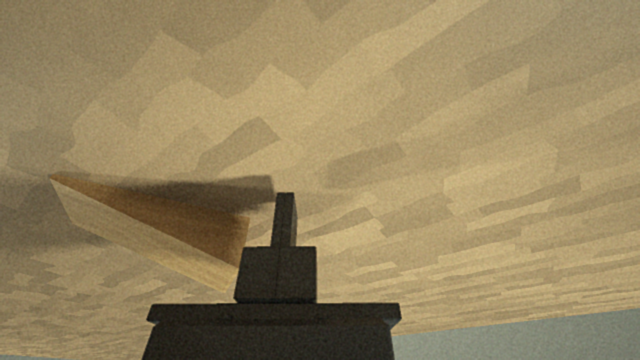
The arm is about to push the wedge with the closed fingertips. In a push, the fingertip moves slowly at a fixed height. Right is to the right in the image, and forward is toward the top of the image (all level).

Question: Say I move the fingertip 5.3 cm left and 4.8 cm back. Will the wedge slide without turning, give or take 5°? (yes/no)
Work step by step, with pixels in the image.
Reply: The push goes from [288, 204] to [214, 245].
In the image, it goes mostly left.
The center of mass is at [180, 238].
The push's line passes below the center of mass.
Pushing left, below the center of mass, turns it clockwise.
Answer: no
